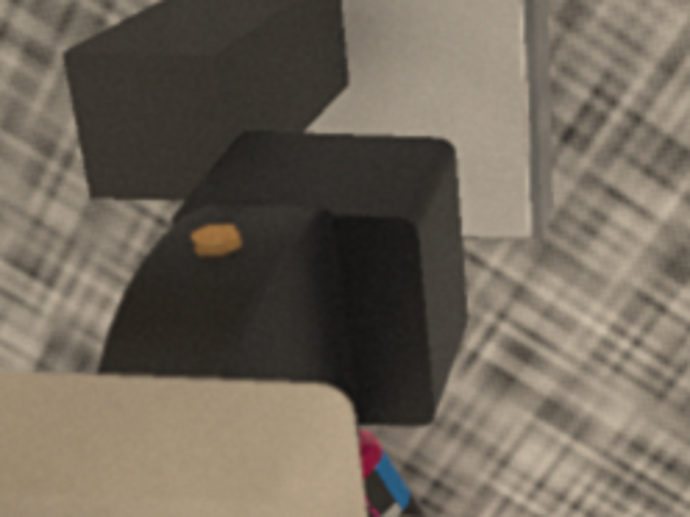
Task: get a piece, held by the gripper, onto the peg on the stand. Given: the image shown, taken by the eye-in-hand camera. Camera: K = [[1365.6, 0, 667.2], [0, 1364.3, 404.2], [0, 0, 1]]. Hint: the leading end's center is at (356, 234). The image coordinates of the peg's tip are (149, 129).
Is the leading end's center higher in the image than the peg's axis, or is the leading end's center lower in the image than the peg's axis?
lower
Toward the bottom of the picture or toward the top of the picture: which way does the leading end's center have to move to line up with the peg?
up
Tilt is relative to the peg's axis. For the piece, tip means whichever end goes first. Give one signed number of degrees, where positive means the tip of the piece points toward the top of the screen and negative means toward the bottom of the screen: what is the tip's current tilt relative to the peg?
6
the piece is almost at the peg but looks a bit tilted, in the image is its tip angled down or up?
its tip is angled up.
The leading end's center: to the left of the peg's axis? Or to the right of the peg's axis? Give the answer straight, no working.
right
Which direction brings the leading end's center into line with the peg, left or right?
left
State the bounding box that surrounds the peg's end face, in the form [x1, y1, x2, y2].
[61, 52, 233, 202]
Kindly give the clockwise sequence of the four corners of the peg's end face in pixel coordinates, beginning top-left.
(61, 52), (213, 55), (233, 202), (89, 198)
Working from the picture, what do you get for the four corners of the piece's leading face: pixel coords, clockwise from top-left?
(234, 129), (455, 136), (469, 331), (266, 323)
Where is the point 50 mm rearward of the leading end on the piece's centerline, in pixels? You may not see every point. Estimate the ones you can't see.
(239, 449)
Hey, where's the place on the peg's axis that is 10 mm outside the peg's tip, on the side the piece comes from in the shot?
(119, 151)
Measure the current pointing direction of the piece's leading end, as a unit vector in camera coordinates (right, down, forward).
[0.05, -0.54, 0.84]
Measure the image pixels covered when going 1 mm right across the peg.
7.6
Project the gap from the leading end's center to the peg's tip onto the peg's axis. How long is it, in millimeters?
2 mm
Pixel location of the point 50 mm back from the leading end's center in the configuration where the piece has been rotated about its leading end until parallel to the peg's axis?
(235, 407)
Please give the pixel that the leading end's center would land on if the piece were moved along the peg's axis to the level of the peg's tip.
(359, 229)
